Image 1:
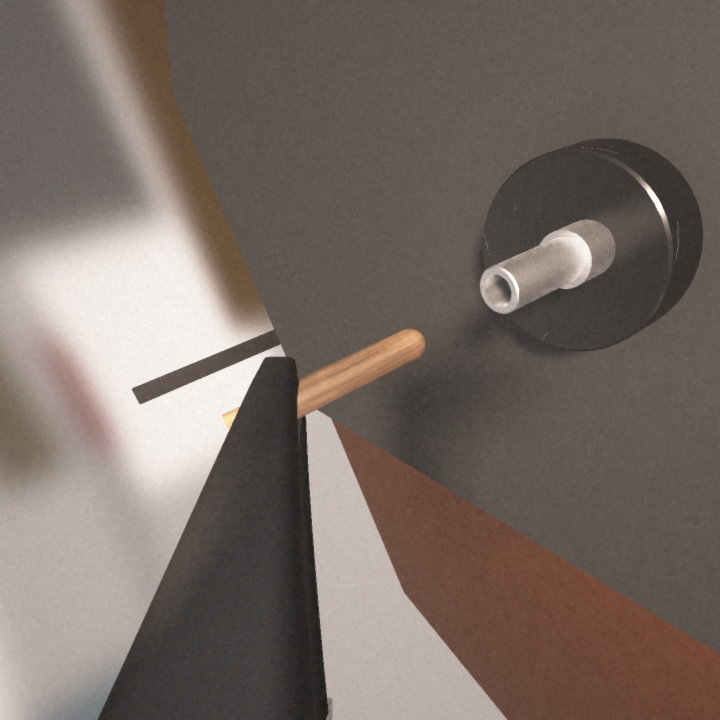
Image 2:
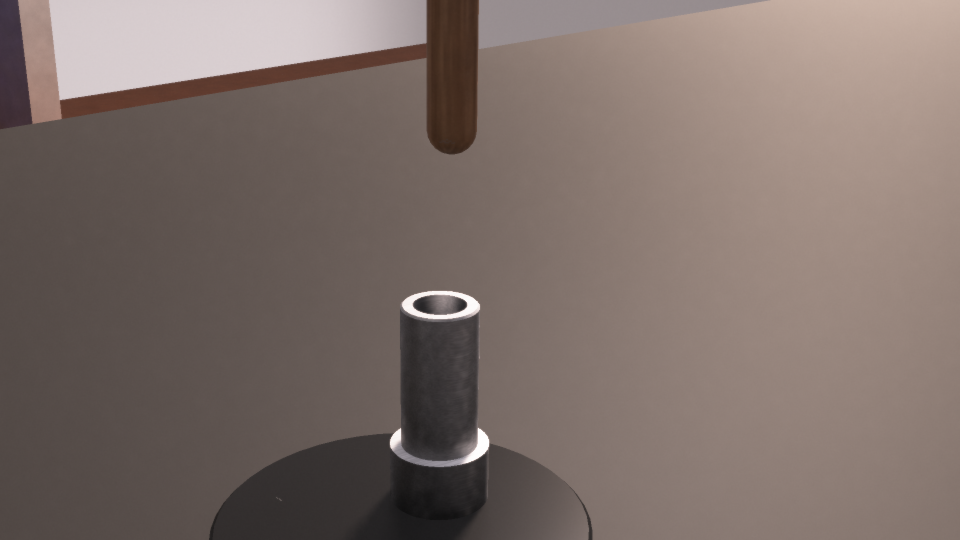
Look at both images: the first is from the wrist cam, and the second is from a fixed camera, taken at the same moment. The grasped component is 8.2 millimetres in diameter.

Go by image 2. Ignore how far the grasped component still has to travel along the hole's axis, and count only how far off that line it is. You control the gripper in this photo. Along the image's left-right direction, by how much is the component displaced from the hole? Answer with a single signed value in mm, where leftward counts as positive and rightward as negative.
-2 mm
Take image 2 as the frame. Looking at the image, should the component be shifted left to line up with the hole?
Yes
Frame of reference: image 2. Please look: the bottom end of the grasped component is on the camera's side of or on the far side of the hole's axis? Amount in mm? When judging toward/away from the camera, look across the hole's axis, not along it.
2 mm to the camera's side
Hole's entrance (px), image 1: (497, 291)
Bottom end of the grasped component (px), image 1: (422, 338)
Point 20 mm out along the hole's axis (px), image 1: (441, 317)
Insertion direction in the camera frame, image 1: [0.85, -0.41, 0.32]
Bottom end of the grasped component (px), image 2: (451, 153)
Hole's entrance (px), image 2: (440, 304)
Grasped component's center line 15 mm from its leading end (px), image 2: (452, 61)
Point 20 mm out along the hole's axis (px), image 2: (440, 193)
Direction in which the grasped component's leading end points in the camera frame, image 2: [-0.01, 0.94, 0.34]
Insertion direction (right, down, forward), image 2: [-0.01, 0.94, 0.34]
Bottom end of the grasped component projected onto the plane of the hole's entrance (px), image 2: (450, 309)
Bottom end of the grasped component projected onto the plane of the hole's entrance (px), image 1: (499, 300)
